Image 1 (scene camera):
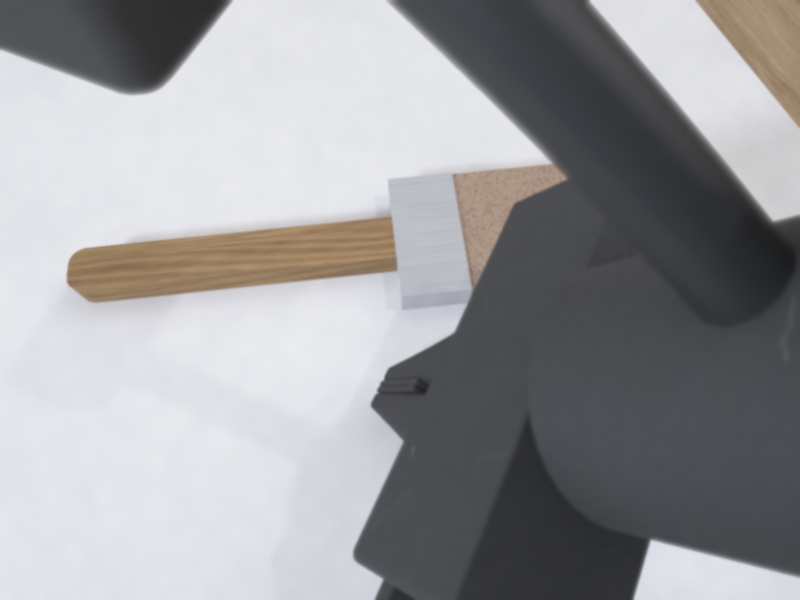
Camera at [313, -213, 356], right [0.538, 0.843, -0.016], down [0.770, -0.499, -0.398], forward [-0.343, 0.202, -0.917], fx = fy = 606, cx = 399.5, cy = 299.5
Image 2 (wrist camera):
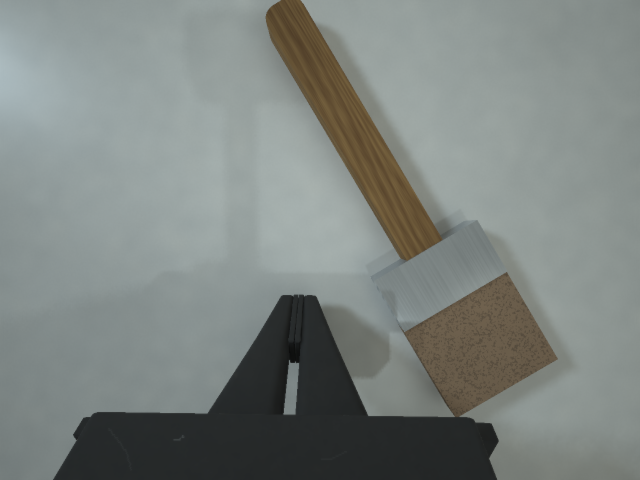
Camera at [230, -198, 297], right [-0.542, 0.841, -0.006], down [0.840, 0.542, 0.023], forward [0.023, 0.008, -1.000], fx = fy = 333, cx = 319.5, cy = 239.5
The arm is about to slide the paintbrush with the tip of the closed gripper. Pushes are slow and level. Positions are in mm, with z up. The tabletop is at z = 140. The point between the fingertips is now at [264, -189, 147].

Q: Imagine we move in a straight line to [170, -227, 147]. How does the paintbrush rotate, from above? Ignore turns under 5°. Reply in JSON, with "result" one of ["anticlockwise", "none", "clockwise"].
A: {"result": "clockwise"}

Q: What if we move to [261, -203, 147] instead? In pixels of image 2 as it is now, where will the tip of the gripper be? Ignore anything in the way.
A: [275, 283]
